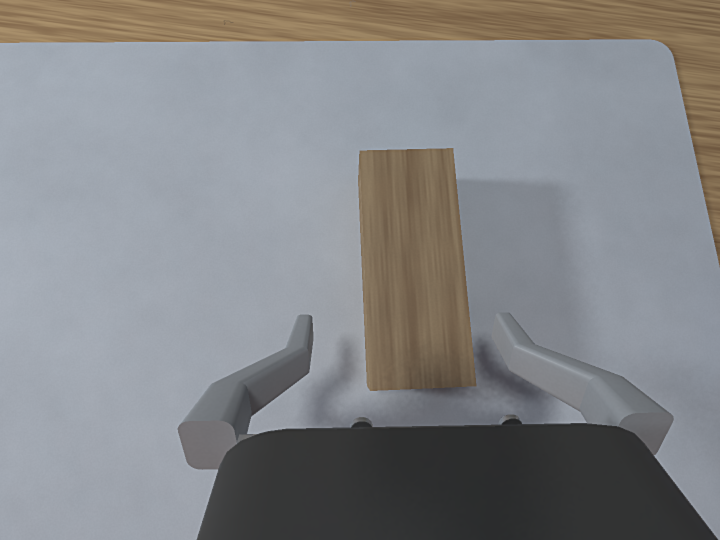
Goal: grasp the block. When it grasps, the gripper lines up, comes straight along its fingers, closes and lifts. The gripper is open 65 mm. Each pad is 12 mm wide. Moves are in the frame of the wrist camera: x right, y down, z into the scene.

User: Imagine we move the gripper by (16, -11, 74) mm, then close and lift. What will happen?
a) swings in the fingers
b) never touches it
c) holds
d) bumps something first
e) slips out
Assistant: c

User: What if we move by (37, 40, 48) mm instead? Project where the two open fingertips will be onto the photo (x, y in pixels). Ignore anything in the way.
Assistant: (402, 398) and (537, 396)

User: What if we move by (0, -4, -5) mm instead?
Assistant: (311, 319) and (498, 317)

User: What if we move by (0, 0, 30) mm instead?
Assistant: (321, 318) and (471, 316)

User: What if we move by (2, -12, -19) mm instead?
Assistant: (311, 298) and (519, 296)

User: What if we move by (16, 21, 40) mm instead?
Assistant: (359, 361) and (500, 359)

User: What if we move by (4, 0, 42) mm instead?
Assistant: (331, 315) and (471, 313)

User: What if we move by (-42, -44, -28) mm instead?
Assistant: (153, 188) and (379, 188)
